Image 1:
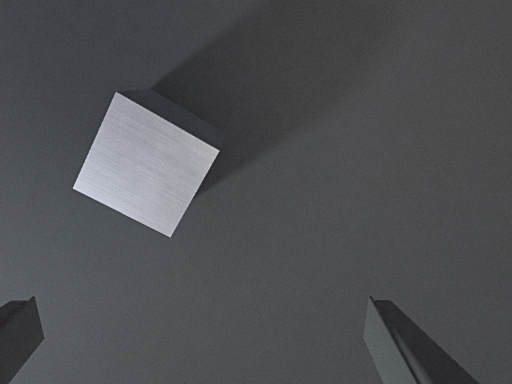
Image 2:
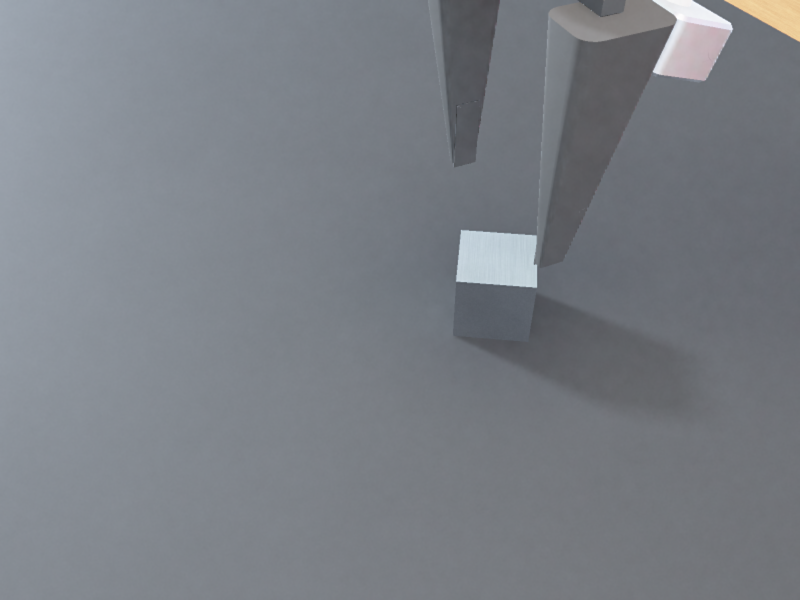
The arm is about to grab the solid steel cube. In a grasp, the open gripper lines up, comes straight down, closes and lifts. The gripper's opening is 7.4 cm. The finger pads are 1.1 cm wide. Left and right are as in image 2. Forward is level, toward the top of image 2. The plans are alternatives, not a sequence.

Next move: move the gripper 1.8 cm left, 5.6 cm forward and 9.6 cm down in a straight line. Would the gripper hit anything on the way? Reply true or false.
true

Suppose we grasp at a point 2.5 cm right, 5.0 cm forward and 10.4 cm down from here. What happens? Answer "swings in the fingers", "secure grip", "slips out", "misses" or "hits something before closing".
hits something before closing

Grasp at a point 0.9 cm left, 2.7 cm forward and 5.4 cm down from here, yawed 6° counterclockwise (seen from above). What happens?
The fingers miss it, and close on air.

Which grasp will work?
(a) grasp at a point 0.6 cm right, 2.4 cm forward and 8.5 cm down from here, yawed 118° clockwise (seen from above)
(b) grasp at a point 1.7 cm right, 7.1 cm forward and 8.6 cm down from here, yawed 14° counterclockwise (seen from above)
(a)

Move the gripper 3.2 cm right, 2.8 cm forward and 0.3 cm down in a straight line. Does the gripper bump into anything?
No

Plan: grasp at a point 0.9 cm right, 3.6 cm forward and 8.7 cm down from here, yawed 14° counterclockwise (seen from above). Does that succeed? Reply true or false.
true

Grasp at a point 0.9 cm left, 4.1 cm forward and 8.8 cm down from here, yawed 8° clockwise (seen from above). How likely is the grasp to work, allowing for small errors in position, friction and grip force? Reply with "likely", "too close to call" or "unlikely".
too close to call

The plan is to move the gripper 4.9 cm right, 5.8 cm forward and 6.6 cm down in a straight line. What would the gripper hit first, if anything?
Nothing

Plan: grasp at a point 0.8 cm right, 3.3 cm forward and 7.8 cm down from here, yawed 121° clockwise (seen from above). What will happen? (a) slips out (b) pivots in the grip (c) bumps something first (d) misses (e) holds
e
